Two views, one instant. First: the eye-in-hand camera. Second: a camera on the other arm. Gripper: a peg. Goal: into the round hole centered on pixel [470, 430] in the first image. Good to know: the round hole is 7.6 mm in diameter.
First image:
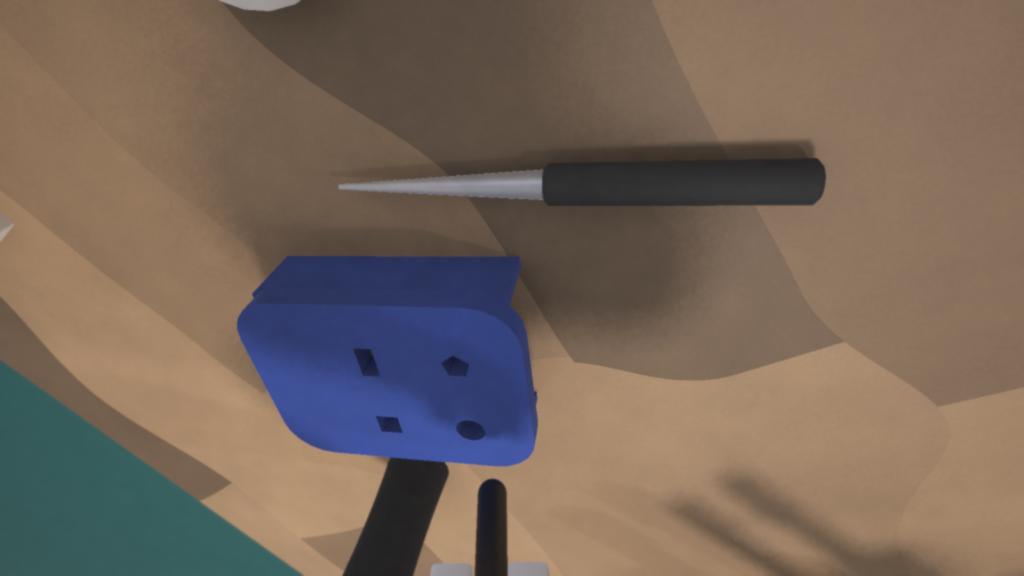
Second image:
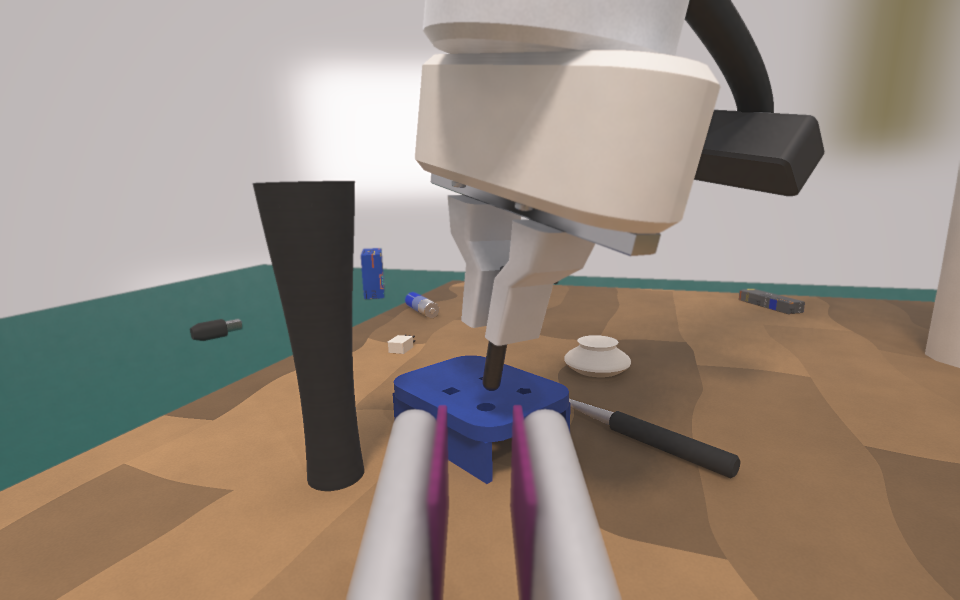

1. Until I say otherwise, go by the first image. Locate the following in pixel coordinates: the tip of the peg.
[492, 481]
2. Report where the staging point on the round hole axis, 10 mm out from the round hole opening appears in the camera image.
[460, 463]
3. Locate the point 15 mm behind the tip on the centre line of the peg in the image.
[491, 540]
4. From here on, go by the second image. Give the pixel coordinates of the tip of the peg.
[490, 389]
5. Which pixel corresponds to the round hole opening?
[485, 407]
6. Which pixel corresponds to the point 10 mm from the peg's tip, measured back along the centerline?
[494, 366]
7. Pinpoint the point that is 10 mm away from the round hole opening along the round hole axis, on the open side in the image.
[485, 383]
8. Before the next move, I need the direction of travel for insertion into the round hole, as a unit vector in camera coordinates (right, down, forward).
[0.03, 0.97, 0.24]
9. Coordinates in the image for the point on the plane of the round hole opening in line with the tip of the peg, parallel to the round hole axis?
[490, 416]
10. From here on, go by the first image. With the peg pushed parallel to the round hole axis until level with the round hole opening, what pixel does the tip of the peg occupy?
[501, 444]
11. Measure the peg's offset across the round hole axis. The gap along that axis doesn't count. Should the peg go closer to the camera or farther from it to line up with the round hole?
Closer
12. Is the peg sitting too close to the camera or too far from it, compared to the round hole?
Too far
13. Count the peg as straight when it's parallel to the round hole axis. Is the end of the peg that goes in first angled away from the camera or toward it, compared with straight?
away
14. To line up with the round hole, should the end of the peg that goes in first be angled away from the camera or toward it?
toward
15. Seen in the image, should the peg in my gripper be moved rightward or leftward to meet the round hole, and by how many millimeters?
Leftward, 9 mm
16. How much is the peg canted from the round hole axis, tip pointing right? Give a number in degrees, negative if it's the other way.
-11
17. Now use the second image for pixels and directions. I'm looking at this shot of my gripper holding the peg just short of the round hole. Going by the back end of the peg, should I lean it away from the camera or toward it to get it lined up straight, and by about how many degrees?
Away from the camera, 7°
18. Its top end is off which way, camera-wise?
Toward the camera.
